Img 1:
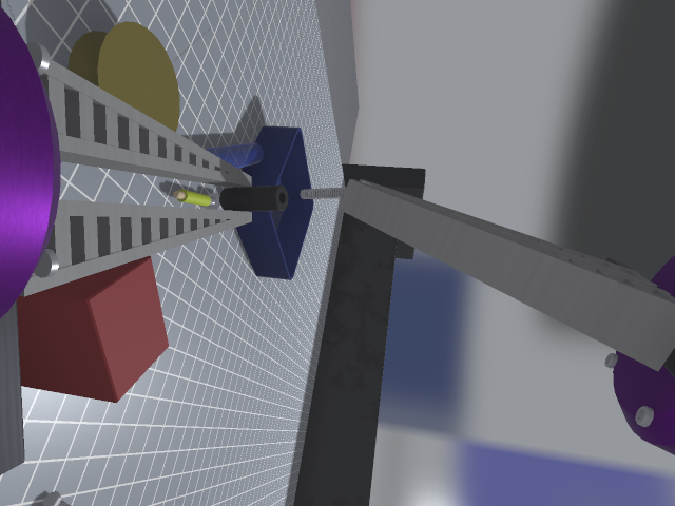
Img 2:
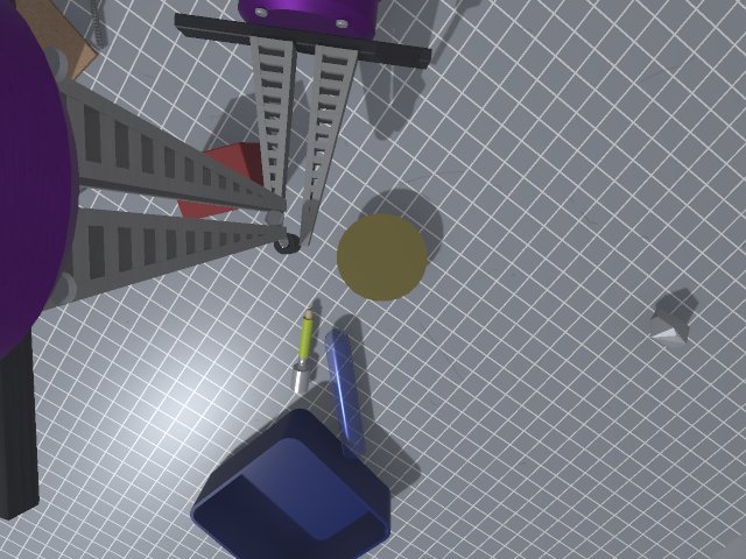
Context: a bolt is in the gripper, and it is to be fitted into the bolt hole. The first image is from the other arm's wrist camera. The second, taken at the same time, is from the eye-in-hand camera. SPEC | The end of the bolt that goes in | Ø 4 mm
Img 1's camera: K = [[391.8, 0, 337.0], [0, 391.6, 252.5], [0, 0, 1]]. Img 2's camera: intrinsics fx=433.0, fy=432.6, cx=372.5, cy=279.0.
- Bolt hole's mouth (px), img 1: (282, 197)
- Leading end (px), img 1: (303, 194)
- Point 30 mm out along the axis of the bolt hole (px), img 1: (351, 195)
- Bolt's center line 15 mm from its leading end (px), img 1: (331, 193)
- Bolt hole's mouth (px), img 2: (284, 243)
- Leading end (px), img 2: (284, 243)
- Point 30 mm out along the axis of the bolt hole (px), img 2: (274, 243)
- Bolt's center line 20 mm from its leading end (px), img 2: (278, 227)
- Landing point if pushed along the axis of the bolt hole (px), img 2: (287, 243)
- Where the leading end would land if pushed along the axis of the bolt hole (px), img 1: (282, 195)
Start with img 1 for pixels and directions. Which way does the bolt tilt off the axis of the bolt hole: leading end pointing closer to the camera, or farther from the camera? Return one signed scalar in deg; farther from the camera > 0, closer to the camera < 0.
18
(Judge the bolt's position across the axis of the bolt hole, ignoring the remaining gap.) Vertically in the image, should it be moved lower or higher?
Lower
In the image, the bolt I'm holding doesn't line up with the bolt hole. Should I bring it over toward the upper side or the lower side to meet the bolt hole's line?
lower
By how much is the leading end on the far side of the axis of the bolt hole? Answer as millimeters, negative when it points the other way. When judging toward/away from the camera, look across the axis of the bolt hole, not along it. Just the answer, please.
0
